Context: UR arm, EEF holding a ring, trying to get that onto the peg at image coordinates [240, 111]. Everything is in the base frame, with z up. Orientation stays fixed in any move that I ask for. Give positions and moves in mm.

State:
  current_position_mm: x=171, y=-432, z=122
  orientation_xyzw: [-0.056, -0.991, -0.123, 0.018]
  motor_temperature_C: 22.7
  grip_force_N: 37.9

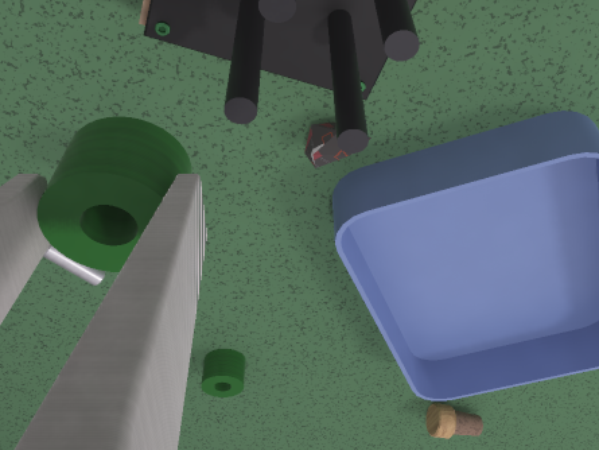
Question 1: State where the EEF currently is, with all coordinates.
x=171, y=-432, z=122

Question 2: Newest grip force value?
37.9 N

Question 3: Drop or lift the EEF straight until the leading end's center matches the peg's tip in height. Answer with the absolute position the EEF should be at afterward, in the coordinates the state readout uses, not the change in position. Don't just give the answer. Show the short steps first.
Now at x=171, y=-432, z=122
Move by x=0, y=0, z=-19
x: 171 + 0 = 171
y: -432 + 0 = -432
z: 122 - 19 = 103
Answer: x=171, y=-432, z=103
